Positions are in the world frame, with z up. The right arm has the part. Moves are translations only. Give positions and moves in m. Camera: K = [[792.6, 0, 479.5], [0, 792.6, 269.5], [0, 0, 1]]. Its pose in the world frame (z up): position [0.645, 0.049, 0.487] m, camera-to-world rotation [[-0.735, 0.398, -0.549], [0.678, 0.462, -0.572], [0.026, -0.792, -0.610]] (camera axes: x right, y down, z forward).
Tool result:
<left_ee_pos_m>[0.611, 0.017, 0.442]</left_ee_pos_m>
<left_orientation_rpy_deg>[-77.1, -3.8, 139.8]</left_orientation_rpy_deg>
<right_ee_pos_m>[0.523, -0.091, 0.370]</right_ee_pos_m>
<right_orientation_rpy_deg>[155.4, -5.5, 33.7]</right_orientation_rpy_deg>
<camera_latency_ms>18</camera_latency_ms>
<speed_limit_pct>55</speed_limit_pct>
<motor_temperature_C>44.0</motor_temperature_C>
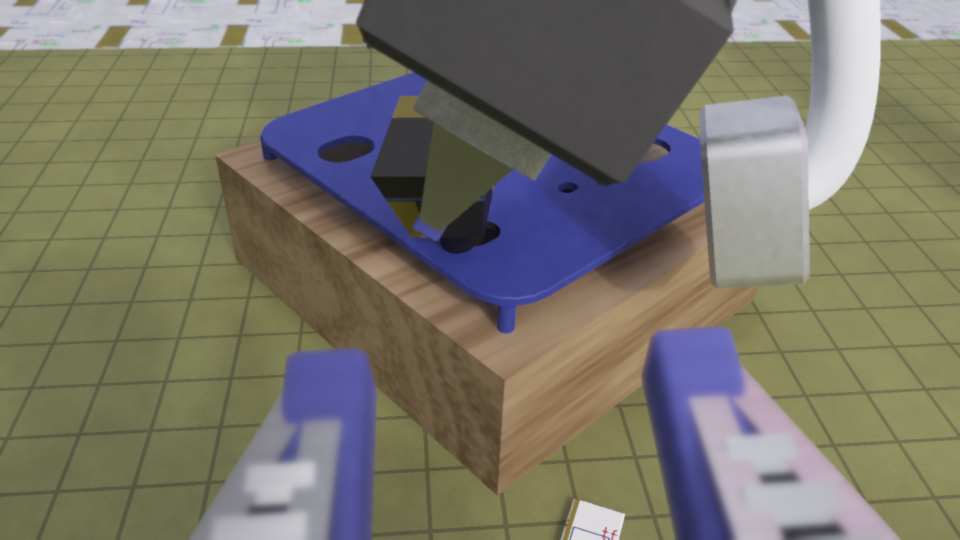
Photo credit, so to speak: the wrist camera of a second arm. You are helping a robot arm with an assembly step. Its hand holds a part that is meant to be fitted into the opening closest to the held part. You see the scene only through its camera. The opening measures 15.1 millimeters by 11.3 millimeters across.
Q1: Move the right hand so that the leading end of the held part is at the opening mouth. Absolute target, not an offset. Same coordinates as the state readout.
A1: [0.516, -0.091, 0.368]
